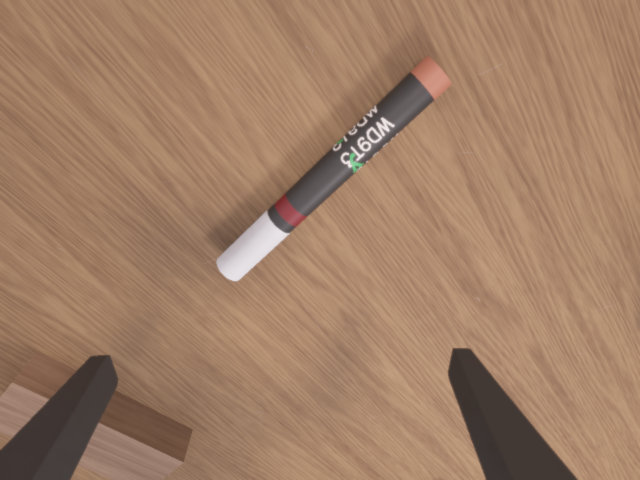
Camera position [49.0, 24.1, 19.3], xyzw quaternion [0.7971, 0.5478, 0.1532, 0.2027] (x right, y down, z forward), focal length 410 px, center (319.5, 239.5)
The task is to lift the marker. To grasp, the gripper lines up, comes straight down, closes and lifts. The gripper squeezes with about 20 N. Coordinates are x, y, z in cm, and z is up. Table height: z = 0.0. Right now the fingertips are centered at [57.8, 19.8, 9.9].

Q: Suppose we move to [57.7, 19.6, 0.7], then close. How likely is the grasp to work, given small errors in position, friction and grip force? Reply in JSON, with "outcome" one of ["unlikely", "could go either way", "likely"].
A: {"outcome": "could go either way"}

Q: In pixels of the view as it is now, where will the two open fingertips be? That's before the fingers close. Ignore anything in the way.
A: [184, 228] and [392, 225]

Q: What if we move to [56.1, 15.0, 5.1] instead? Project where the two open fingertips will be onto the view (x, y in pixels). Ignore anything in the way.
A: [39, 282] and [295, 278]

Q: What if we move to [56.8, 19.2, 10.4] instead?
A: [70, 363] and [429, 355]

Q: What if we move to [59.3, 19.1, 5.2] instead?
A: [166, 309] and [410, 305]

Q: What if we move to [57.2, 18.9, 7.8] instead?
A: [107, 316] and [404, 311]
